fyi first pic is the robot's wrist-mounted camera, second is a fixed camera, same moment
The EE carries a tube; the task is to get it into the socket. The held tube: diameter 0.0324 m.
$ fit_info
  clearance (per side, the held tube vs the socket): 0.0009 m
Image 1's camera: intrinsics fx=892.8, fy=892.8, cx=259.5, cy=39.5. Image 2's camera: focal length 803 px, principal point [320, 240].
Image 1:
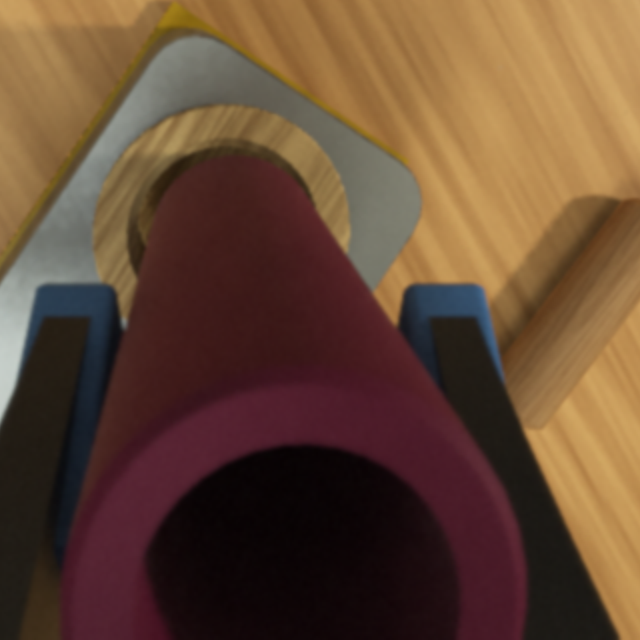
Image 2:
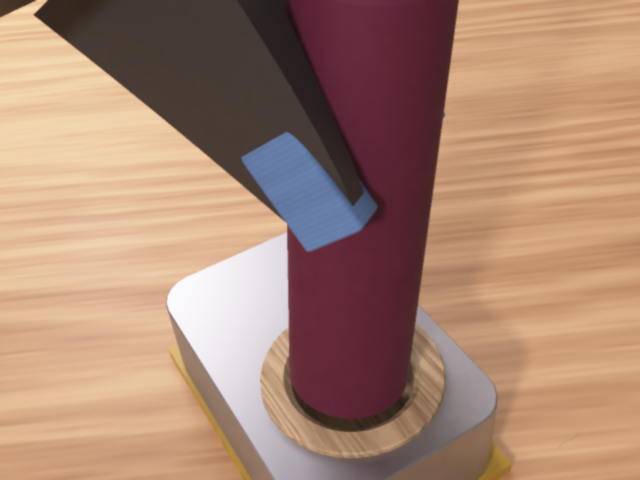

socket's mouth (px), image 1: [223, 233]
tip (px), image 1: [234, 238]
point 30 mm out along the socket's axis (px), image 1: [241, 283]
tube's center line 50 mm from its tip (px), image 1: [248, 318]
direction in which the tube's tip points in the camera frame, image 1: [-0.07, 0.00, 1.00]
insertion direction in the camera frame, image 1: [-0.14, -0.06, 0.99]
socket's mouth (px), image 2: [351, 372]
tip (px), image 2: [348, 369]
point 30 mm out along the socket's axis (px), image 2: [346, 299]
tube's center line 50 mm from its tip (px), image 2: [356, 229]
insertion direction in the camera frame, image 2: [0.07, 0.73, 0.68]
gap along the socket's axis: 3 mm
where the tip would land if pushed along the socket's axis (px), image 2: [349, 377]
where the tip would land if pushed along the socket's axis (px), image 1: [232, 233]

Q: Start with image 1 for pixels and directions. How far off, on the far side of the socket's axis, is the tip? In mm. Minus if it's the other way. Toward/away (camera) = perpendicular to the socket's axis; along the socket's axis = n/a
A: +1

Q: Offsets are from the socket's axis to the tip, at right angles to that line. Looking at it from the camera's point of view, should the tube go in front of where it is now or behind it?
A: front

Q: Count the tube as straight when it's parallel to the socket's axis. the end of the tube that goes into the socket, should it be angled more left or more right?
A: left

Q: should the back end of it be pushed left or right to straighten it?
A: right

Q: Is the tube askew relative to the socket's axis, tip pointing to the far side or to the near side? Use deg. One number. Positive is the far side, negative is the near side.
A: +5

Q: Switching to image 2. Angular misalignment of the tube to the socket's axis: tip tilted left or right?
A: left
